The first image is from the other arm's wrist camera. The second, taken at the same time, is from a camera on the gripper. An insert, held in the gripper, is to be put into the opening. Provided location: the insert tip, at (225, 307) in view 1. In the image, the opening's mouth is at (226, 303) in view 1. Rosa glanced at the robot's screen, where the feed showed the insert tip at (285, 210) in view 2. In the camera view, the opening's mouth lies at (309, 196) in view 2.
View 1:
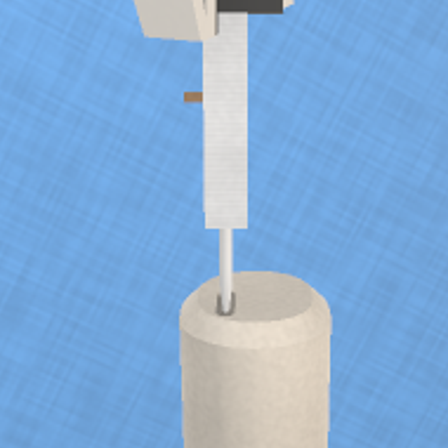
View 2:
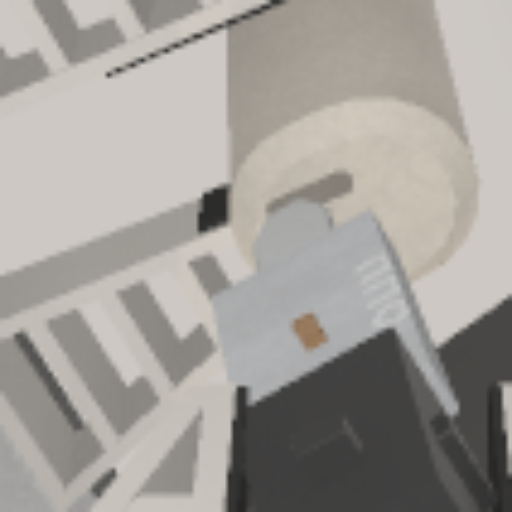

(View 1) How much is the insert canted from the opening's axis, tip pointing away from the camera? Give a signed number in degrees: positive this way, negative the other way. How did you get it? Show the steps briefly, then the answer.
If it were straight, the insert would be seen about 67° from end-on
It's seen about 74° from end-on
Its rear end leans 74 - 67 = 7° away from the camera, so its tip points toward the camera
Final answer: -7
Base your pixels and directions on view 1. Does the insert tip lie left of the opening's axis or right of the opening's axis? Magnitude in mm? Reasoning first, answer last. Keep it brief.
Tip at (225, 307), opening at (226, 303)
Gap along the axis ≈ 0.3 mm
Pushed straight in, it lands at (225, 310)
Its miss has a component of 0.3 px left
Scale that way ≈ 9.27 px/mm
Offset = 0.3 / 9.27 = 0.0 mm
Final answer: 0.0 mm
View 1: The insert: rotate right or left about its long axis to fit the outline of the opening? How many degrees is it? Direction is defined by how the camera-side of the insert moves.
2° left
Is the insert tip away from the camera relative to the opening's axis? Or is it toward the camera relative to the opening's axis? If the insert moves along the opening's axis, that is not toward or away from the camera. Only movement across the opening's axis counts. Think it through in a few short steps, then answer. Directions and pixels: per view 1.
View 1: tip at (225, 307), opening at (226, 303)
View 2: tip at (285, 210), opening at (309, 196)
Let g be the gap along the axis, d the offset away from view 1's camera, and s the offset to the right in view 1
s ≈ 0.0 mm
In view 1 it looks -0.5 mm out along the axis: 0.92 g + 0.38 d = -0.5
In view 2 it looks -1.9 mm across the axis (right is positive): 0.92 d + 0.39 s = -1.9
Solving: g = 0.3 mm, d = -2.1 mm
Final answer: Toward
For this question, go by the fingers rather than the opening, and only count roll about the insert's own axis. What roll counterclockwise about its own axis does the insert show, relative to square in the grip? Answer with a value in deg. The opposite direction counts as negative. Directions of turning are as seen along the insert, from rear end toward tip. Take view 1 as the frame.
28
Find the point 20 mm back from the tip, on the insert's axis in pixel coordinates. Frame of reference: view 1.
(224, 119)
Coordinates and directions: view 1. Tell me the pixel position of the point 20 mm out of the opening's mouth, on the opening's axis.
(223, 121)
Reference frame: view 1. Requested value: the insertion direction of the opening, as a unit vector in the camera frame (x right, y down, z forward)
[0.00, 0.94, 0.34]
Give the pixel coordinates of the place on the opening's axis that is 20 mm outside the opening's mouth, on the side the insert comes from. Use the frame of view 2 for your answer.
(323, 346)
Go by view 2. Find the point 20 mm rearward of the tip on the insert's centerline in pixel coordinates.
(326, 348)
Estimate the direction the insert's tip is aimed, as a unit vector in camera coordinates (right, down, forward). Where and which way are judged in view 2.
[-0.16, -0.34, 0.93]
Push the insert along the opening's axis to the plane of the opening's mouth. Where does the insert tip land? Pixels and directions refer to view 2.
(285, 208)
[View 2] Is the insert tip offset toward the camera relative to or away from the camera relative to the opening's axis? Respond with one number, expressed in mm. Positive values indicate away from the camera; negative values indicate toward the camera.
0.8
